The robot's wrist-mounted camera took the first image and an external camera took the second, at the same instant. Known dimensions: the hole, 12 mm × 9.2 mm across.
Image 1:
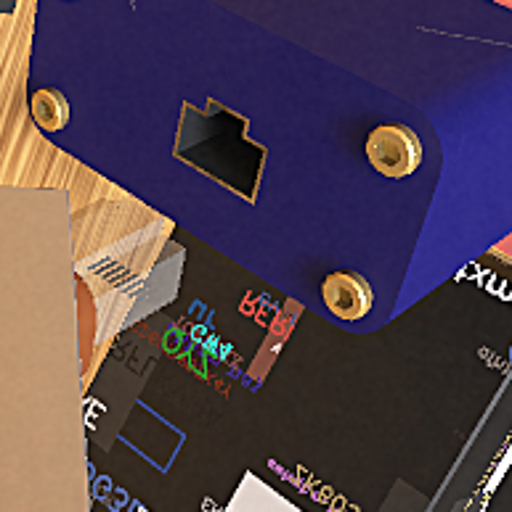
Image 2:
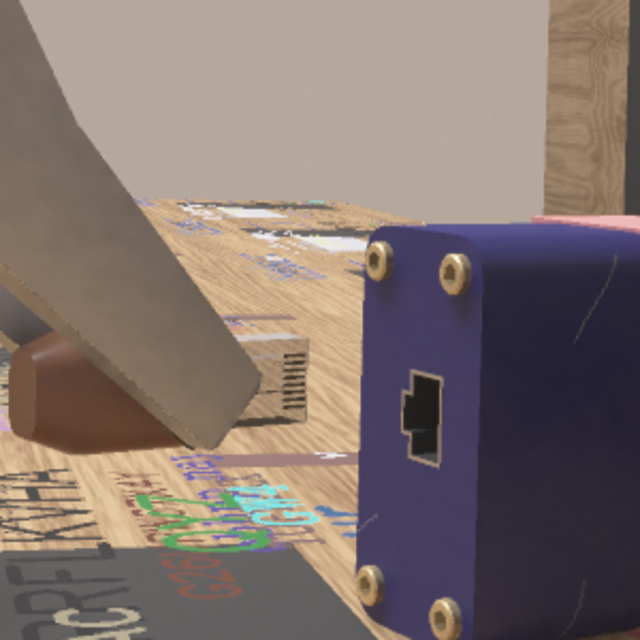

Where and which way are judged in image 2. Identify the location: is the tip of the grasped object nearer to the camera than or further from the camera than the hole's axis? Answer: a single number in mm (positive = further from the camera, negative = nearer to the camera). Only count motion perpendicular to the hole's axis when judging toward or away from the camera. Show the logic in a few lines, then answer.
Image 2: tip at (296,377), hole at (425,418)
Image 1: tip at (141,246), hole at (218,151)
Let g be the gap along the axis, d the offset away from image 2's camera, and s the offset downward in image 2
s ≈ -7.0 mm
In image 2 it looks 17.3 mm out along the axis: 0.83 g + 0.56 d + 0.01 s = 17.3
In image 1 it looks 11.8 mm out along the axis: 0.69 g - 0.44 d + 0.57 s = 11.8
Solving: g = 21.9 mm, d = -1.5 mm
Final answer: -1.5
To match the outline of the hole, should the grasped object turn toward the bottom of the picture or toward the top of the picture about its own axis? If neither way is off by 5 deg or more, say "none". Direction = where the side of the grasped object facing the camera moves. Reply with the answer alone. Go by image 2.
none
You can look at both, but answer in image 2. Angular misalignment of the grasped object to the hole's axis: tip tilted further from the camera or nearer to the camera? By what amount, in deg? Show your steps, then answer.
Tip at (296,377)
30 mm back along its center line: (96,389)
If it were straight, that would be at (96,389)
The difference has a component of 0.0 px further from the camera
At about 3.13 px/mm, that's 0.0 / 3.13 = 0.0 mm
Its back end leans asin(0.0 / 30) = 0° that way
Final answer: 0 deg
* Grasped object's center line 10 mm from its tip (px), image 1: (75,281)
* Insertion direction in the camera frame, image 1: [0.70, -0.33, 0.64]
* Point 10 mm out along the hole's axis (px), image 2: (367,422)
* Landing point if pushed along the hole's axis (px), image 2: (427,369)
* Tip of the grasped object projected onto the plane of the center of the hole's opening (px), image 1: (265,180)
